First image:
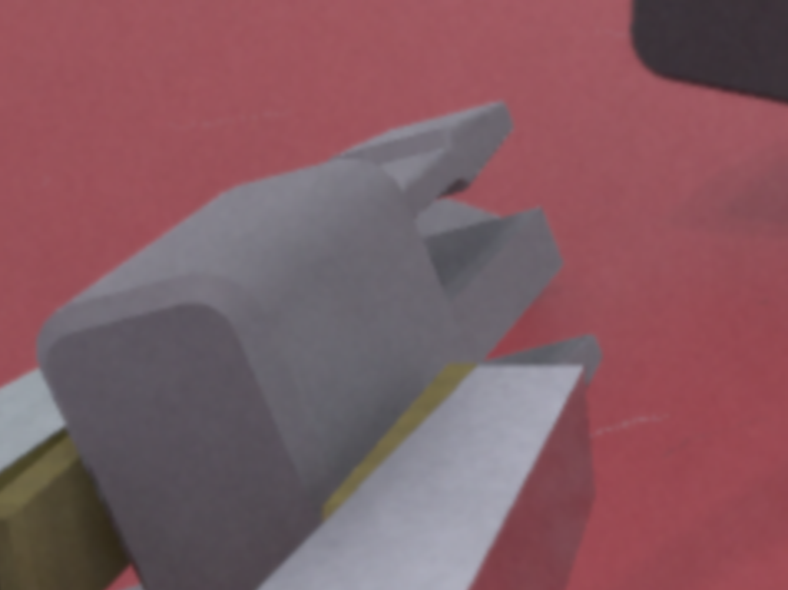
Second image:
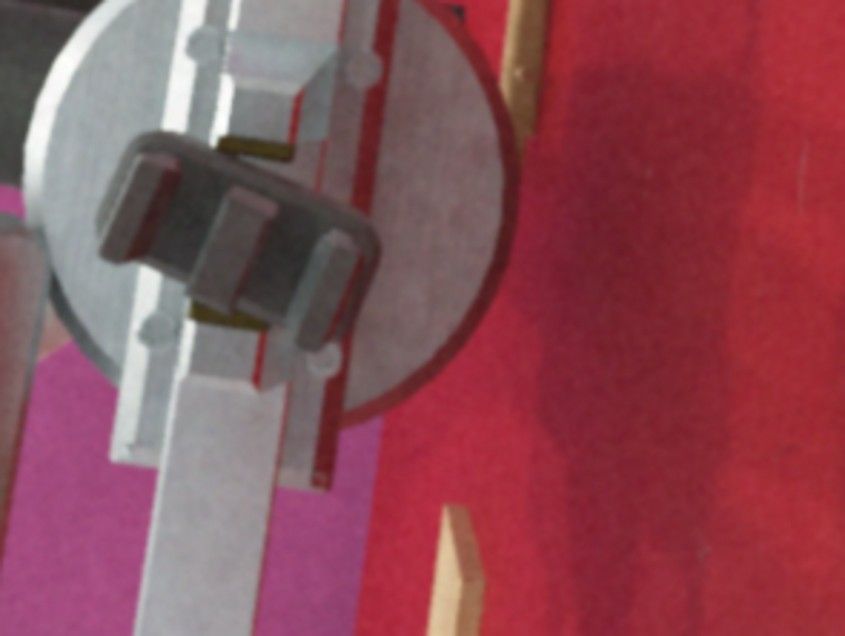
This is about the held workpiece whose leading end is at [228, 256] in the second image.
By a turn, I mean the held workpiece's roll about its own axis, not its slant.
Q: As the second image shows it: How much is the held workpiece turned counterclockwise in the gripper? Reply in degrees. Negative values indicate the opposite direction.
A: -15
